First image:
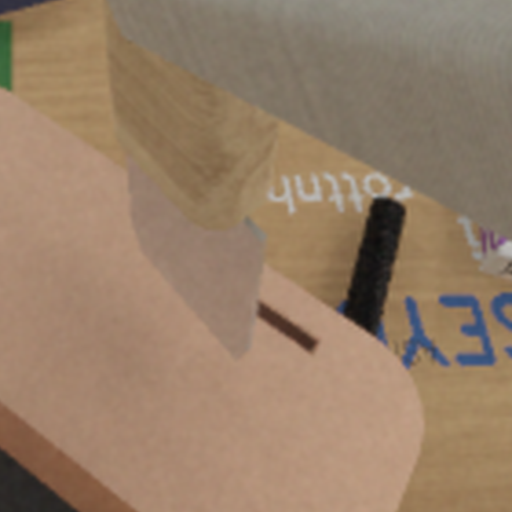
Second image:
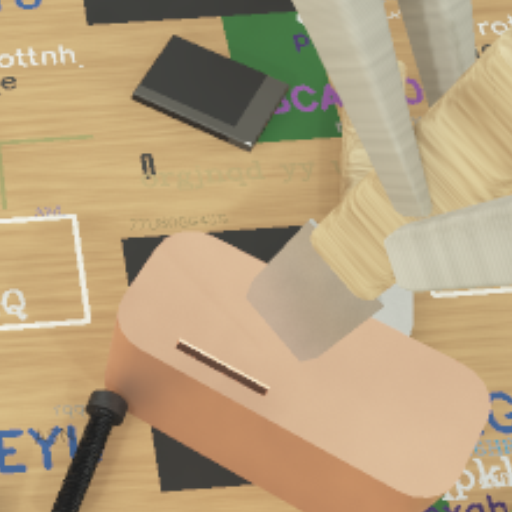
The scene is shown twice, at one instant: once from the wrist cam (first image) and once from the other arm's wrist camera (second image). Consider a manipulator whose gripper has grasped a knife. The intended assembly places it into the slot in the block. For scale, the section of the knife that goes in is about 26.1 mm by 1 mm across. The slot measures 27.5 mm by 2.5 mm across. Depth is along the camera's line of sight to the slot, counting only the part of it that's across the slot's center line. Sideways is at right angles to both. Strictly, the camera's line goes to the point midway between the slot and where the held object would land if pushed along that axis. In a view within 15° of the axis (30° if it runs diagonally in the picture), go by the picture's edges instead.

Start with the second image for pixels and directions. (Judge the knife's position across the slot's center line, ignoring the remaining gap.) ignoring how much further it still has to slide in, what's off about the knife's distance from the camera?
it's too far
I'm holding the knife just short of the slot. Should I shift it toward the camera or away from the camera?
I should shift it toward the camera.
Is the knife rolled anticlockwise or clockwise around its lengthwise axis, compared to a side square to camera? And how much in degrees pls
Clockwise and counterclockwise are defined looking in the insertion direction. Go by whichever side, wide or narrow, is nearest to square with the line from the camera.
clockwise, 4.3 degrees
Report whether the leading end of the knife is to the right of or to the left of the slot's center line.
right
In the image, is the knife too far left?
No
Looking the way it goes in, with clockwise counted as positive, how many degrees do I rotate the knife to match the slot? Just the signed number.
-18.6
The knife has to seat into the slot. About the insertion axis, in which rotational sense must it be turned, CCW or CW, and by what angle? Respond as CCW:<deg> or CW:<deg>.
CCW:18.6
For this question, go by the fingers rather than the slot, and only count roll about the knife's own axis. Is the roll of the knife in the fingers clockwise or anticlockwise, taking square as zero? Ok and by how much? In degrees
clockwise, 0.3 degrees
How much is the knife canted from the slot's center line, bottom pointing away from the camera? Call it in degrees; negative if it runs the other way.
+2.1
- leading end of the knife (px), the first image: [187, 302]
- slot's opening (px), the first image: [243, 296]
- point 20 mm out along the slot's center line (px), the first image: [270, 258]
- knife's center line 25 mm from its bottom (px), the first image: [188, 227]
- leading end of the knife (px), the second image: [273, 329]
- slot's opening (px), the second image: [221, 367]
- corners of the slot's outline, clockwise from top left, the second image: [179, 340], [268, 388], [264, 395], [175, 346]
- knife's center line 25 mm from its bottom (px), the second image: [314, 292]
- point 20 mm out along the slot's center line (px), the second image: [236, 333]
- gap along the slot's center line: 12.6 mm
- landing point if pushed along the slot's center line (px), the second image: [262, 350]
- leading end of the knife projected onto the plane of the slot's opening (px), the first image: [175, 324]
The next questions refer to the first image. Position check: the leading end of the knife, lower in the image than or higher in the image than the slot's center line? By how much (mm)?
lower, 4.7 mm
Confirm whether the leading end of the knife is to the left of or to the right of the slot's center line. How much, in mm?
left, 12.1 mm
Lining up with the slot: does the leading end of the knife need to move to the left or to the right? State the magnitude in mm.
right, 12.1 mm
